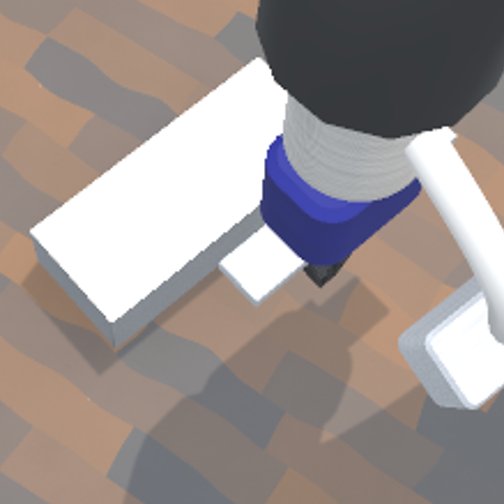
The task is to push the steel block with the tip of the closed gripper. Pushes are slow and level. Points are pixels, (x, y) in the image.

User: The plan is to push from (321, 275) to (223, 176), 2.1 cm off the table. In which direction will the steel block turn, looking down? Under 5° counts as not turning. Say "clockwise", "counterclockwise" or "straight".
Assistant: counterclockwise
